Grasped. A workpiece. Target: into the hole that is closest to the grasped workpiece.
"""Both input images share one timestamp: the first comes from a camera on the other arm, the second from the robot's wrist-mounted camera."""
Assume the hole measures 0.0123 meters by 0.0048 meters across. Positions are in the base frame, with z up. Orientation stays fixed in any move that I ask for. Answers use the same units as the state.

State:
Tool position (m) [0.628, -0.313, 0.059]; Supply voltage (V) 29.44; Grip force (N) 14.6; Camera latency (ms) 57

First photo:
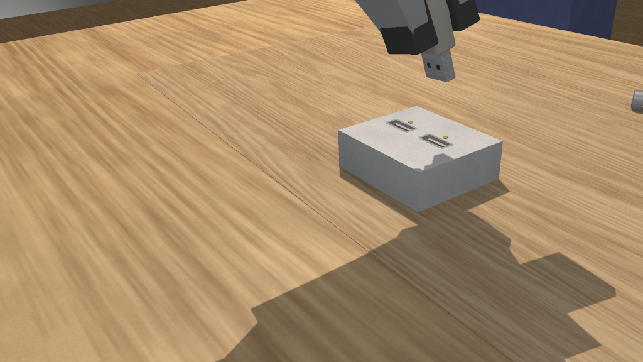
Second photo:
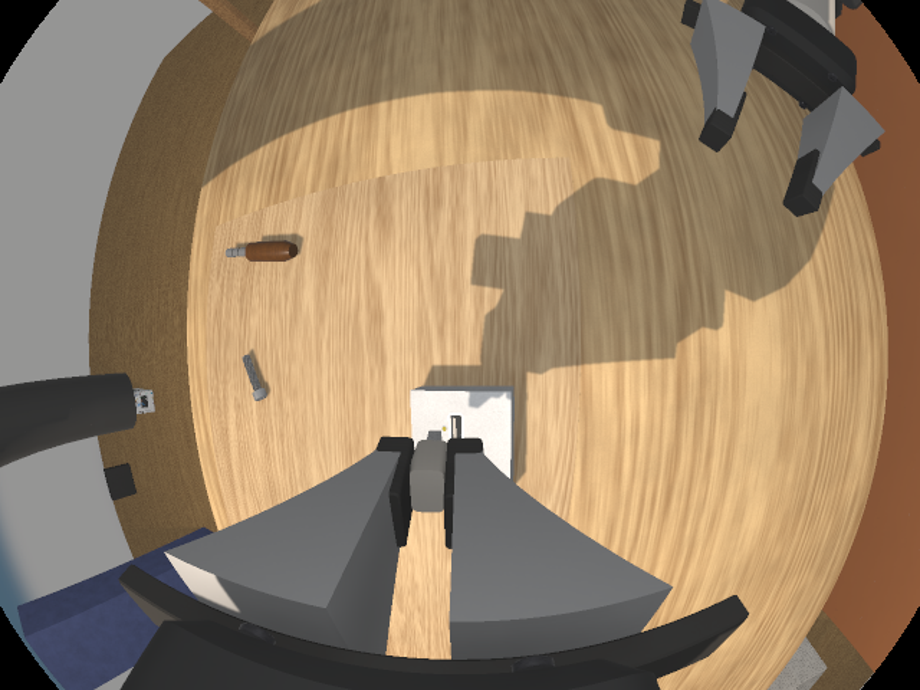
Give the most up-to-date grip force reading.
14.6 N
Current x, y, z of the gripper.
[0.628, -0.313, 0.059]
